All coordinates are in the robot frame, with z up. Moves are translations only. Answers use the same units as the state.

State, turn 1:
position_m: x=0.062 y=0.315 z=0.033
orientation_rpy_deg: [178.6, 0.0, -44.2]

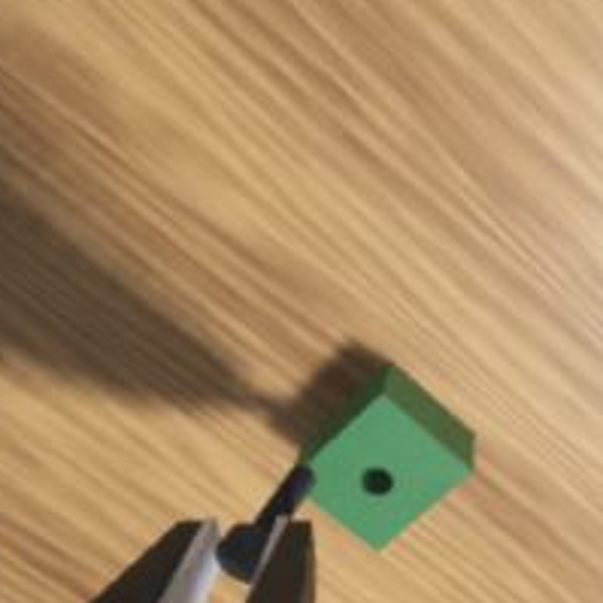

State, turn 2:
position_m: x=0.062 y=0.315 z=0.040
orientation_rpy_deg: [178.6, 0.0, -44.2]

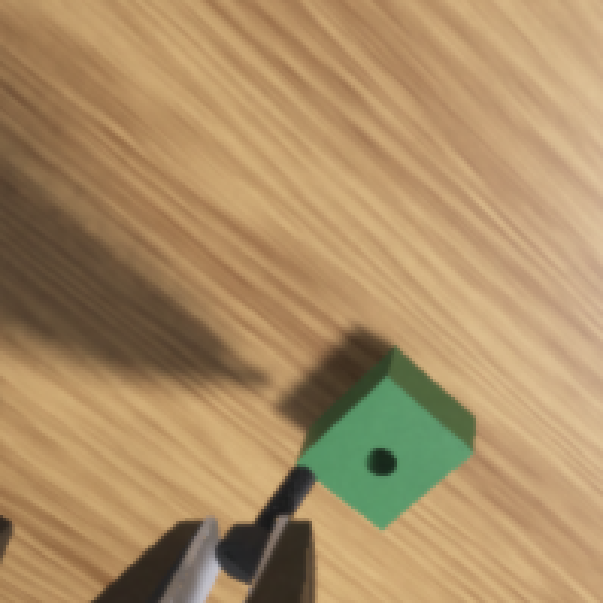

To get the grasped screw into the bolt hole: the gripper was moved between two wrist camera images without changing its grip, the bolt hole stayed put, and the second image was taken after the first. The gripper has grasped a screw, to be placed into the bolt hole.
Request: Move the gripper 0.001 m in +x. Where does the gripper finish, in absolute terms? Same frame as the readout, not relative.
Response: x=0.063 y=0.315 z=0.040
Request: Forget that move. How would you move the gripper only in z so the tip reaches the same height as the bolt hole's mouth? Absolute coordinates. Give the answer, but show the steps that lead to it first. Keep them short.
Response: Now at x=0.062 y=0.315 z=0.040
Move by x=0.000 y=0.000 z=-0.009
x: 0.062 + 0.000 = 0.062
y: 0.315 + 0.000 = 0.315
z: 0.040 - 0.009 = 0.031
=> x=0.062 y=0.315 z=0.031
